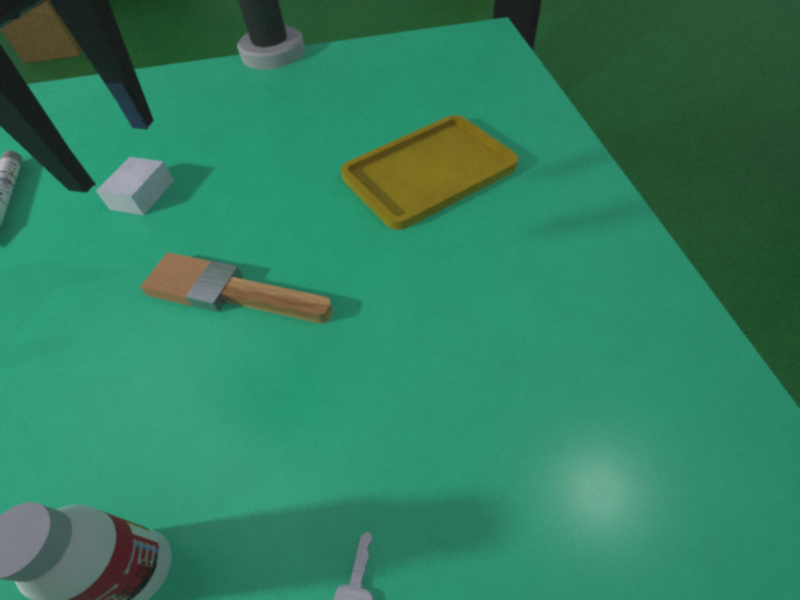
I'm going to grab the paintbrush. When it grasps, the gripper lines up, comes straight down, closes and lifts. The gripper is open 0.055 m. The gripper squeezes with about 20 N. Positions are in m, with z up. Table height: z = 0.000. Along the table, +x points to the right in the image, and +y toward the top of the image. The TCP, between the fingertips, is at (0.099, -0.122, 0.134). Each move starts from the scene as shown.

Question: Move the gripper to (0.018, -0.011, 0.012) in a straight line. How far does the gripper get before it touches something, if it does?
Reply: About 0.175 m

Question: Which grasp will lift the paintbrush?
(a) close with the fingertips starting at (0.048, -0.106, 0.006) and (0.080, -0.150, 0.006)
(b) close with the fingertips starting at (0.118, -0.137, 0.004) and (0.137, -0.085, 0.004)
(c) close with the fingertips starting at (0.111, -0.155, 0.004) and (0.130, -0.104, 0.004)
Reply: (c)

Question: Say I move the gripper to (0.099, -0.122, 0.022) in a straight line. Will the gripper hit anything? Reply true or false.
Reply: false

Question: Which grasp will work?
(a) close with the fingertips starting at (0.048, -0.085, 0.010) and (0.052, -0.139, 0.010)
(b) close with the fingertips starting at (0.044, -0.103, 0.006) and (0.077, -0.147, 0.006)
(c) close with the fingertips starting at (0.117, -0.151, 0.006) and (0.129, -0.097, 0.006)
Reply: (c)

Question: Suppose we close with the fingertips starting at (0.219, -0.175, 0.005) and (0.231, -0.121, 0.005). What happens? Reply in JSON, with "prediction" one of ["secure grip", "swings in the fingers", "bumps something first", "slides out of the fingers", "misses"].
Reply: {"prediction": "misses"}

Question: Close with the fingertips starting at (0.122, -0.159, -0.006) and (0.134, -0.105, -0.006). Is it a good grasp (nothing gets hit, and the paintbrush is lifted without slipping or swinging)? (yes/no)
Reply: no

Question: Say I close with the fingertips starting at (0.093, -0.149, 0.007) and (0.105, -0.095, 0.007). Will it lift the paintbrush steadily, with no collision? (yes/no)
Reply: yes

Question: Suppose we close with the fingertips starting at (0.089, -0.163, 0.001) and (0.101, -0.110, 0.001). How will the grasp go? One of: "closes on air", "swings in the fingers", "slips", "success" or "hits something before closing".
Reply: hits something before closing

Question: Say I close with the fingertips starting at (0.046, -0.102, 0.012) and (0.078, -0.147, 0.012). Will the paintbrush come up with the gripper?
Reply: No

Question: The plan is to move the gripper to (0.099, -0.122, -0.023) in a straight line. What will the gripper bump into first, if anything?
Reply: The table

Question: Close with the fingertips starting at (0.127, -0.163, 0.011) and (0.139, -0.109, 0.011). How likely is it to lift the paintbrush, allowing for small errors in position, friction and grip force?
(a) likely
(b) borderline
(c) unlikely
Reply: b
